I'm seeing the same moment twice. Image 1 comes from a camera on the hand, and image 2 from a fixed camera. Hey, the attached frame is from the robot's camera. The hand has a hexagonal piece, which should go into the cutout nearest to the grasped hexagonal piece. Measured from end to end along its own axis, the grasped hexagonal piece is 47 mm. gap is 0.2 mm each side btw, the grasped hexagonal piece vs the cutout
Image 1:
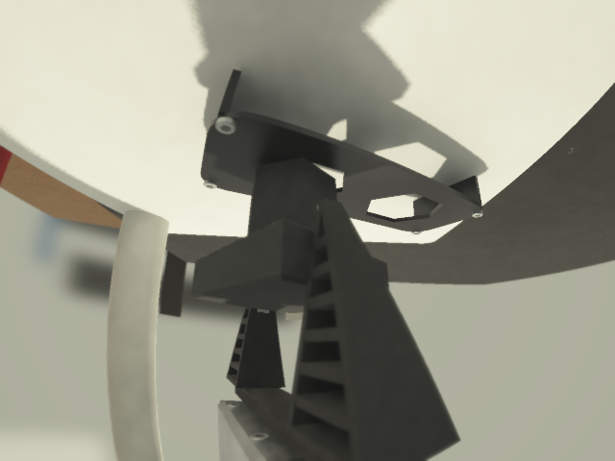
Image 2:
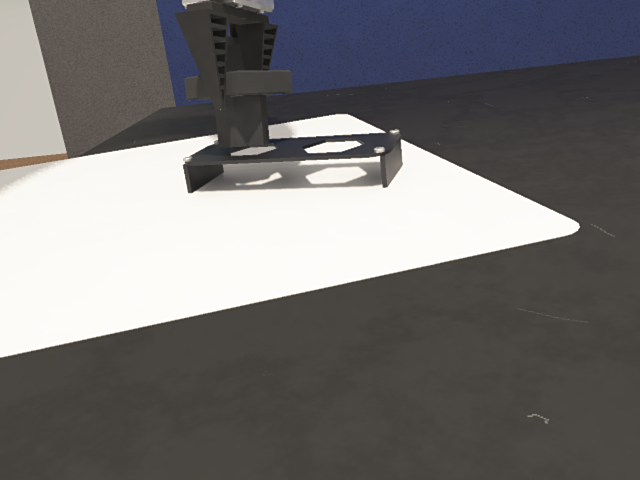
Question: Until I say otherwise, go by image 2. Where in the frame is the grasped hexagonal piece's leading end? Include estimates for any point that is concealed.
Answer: [244, 145]

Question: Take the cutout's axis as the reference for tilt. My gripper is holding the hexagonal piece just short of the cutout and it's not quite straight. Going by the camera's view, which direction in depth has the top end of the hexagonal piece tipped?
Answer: Away from the camera

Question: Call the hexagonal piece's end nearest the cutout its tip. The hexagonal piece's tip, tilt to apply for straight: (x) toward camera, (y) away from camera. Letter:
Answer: y

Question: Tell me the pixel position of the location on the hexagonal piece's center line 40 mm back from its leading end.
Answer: [238, 84]

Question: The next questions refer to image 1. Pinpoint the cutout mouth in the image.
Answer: [305, 181]

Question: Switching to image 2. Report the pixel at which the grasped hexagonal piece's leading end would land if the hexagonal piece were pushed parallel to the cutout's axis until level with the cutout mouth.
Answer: [245, 149]

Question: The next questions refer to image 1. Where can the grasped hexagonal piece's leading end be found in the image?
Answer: [292, 184]

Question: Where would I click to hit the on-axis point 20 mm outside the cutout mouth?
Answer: [301, 227]

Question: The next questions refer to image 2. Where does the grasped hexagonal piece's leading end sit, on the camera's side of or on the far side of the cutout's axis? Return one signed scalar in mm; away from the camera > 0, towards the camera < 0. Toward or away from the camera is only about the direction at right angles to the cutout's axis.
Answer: 2.6

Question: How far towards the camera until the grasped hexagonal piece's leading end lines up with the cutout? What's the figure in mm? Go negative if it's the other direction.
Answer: 2.6

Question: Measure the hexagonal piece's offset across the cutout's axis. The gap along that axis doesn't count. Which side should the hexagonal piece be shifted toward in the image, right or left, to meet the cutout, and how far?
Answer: Right, 5.2 mm

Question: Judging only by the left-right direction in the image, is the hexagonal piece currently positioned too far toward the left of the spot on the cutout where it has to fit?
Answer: Yes

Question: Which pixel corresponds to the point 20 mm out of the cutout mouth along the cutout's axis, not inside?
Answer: [248, 119]

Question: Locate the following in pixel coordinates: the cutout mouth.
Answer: [253, 149]

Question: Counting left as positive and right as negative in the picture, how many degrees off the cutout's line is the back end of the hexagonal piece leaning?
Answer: -4°

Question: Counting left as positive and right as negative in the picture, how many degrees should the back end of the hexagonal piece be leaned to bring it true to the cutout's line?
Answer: 4°

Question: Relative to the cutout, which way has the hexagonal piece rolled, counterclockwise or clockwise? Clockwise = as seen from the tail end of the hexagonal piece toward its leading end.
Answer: clockwise

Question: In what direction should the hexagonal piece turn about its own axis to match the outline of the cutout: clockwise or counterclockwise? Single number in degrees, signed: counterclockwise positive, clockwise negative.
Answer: 21

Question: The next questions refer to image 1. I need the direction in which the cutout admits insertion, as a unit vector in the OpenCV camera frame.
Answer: [0.07, -0.96, 0.27]

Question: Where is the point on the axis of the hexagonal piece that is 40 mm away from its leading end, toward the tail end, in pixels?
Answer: [289, 283]

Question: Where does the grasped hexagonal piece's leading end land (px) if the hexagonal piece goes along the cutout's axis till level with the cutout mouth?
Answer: [292, 178]
